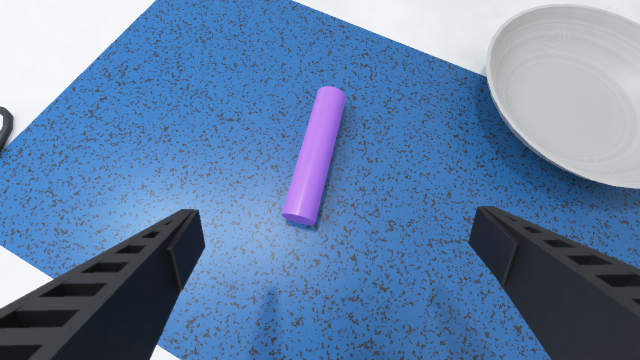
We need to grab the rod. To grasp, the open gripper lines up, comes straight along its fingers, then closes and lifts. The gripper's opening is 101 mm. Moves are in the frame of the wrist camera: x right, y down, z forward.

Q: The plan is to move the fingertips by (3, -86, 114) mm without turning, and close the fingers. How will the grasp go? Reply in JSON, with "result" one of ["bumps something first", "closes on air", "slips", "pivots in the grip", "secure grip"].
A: {"result": "slips"}

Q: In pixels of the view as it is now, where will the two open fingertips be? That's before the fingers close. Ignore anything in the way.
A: (266, 89) and (399, 89)

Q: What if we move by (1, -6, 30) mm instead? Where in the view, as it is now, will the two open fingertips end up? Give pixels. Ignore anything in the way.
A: (229, 205) and (440, 203)

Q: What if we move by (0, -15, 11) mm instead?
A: (213, 188) and (458, 186)
